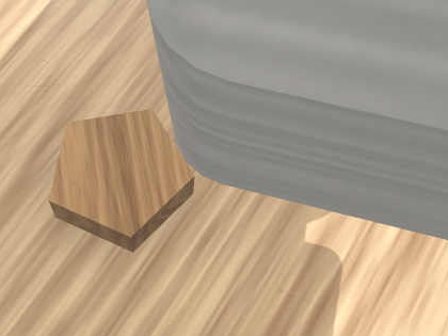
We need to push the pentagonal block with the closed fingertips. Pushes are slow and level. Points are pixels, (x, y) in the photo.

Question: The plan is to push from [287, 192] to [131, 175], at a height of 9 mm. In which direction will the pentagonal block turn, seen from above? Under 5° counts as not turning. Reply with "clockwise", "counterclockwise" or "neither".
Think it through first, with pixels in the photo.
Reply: In the photo, it goes mostly left.
The center of mass is at [120, 176].
The push's line passes through the center of mass.
Pushing left, through the center of mass, slides it with almost no turn.
Answer: neither
